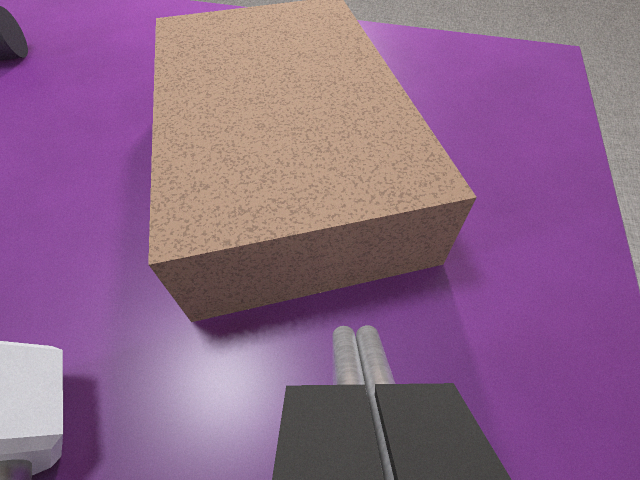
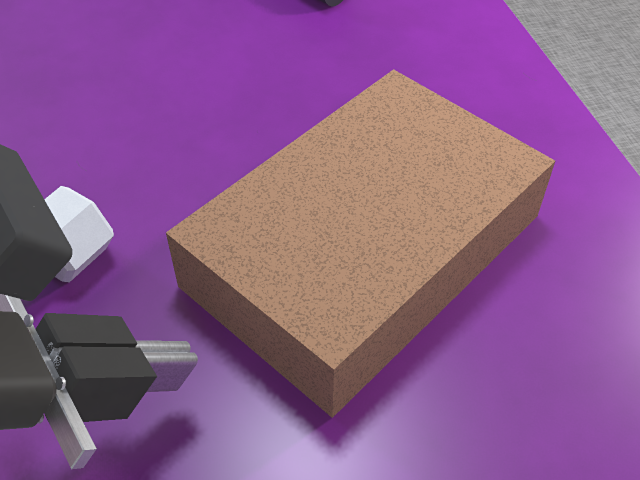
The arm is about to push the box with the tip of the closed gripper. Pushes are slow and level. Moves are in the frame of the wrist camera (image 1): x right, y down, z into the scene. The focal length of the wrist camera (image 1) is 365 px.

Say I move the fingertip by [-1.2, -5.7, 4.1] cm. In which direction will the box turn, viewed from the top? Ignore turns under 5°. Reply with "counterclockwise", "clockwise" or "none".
none

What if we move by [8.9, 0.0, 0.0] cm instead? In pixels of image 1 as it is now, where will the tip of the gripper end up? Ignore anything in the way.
[637, 356]

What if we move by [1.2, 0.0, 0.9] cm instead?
[386, 348]
